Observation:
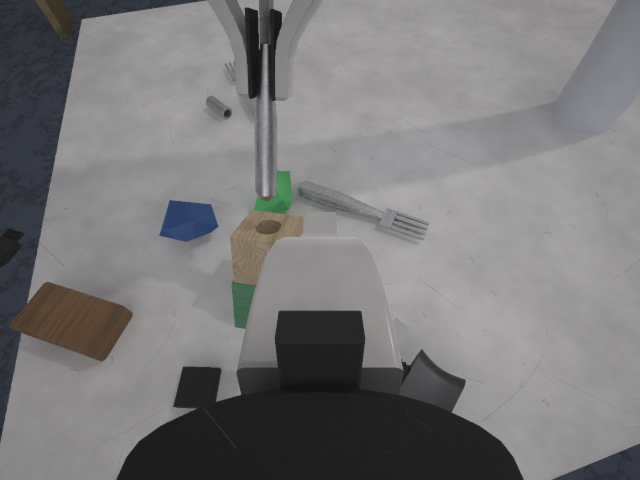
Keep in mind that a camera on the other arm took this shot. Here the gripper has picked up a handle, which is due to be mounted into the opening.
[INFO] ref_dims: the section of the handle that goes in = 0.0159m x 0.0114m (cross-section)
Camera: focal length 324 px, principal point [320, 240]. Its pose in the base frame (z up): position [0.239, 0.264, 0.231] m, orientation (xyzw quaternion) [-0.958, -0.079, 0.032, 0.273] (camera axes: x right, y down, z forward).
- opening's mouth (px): [268, 226]
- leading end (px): [265, 197]
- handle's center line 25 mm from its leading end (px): [265, 156]
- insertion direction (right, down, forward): [-0.06, 0.85, 0.52]
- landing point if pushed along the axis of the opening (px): [266, 229]
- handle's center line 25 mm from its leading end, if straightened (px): [264, 156]
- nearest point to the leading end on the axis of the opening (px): [267, 195]

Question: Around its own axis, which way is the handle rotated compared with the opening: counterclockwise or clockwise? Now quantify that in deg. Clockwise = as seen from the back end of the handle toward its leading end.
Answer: 31 deg counterclockwise

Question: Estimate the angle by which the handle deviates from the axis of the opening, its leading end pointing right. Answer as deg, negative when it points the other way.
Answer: -1

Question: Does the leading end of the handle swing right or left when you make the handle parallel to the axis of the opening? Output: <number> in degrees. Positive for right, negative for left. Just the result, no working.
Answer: 1

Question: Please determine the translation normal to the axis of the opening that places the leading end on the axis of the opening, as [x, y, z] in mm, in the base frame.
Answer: [-0.1, 3.6, -1.9]

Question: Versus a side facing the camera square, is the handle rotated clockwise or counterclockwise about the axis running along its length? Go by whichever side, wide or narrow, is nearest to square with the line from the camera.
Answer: counterclockwise

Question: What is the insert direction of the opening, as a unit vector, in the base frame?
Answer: [0.00, -0.46, -0.89]

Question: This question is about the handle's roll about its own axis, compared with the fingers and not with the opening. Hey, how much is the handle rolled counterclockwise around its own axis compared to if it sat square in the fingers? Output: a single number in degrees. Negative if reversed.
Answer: 31

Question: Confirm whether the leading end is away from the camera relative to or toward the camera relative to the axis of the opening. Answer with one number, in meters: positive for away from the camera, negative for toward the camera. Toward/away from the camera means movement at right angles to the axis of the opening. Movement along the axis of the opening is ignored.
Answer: -0.0039
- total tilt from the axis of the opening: 2 deg
